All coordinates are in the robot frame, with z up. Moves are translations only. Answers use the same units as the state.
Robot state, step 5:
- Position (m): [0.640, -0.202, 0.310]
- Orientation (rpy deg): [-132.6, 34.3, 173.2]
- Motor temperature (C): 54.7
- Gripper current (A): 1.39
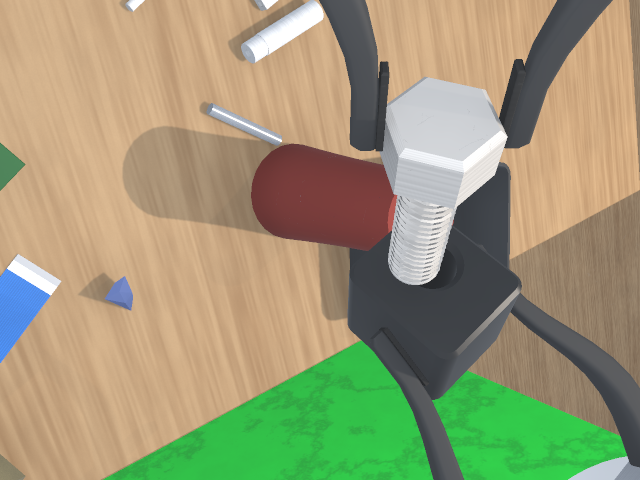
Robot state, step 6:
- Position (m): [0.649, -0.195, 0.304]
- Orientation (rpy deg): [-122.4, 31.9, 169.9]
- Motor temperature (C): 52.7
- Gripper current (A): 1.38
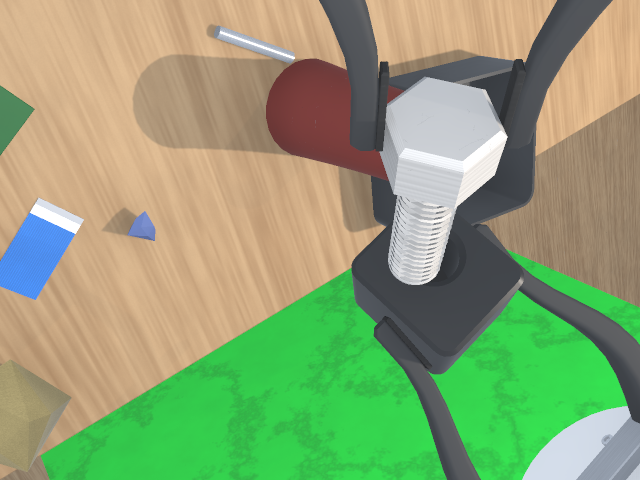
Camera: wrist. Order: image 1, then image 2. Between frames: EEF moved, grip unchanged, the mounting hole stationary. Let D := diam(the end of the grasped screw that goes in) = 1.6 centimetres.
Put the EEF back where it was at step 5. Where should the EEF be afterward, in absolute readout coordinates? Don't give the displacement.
[0.640, -0.202, 0.310]

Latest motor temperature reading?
52.7 C
